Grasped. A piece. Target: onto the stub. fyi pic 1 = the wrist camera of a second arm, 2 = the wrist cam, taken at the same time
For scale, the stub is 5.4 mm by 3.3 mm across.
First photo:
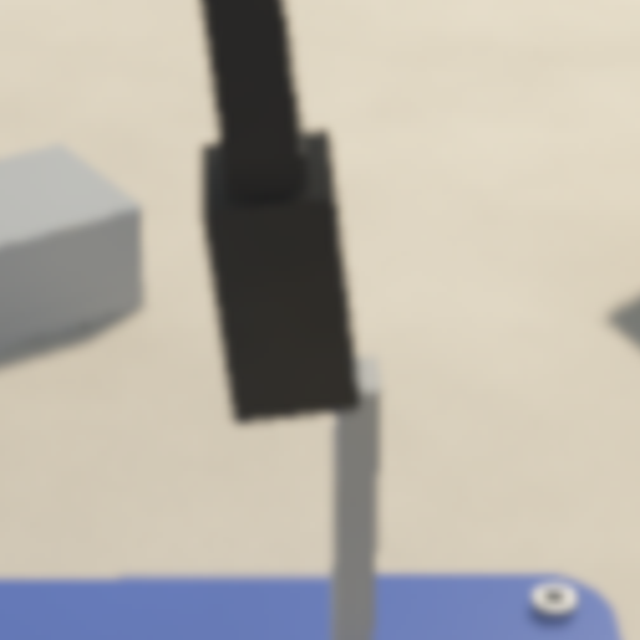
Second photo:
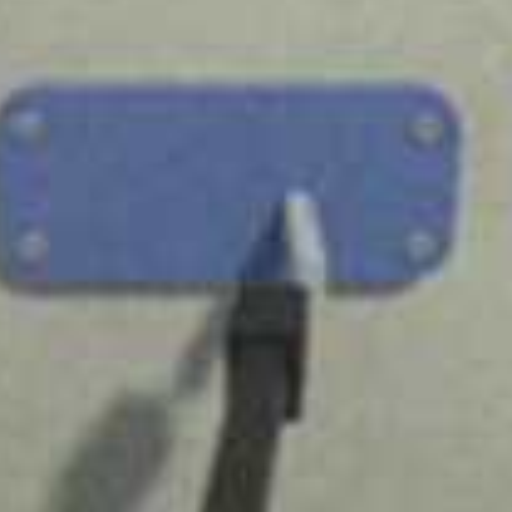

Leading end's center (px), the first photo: (295, 379)
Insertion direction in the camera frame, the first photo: [-0.01, 0.84, 0.55]
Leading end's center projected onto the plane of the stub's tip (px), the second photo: (273, 316)
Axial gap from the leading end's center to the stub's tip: 2.5 mm
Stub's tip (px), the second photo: (311, 281)

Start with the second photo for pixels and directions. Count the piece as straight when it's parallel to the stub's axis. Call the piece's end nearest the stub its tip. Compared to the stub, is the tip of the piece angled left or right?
Right.

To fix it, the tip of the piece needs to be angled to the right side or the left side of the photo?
It needs to be angled to the left side.
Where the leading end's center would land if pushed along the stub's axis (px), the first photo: (295, 408)
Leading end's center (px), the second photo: (273, 323)
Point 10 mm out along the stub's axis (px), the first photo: (361, 255)
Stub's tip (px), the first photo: (358, 374)
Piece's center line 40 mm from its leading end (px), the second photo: (243, 472)
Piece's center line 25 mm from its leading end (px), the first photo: (251, 58)

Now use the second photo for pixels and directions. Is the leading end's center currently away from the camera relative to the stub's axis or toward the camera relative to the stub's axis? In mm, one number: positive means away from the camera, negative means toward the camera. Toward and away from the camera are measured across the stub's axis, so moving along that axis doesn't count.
+4.0
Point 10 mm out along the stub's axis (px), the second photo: (317, 310)

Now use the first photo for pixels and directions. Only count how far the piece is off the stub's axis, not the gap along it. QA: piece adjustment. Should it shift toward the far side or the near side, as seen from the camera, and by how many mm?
Far side, 5.1 mm

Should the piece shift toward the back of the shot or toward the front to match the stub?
Toward the back
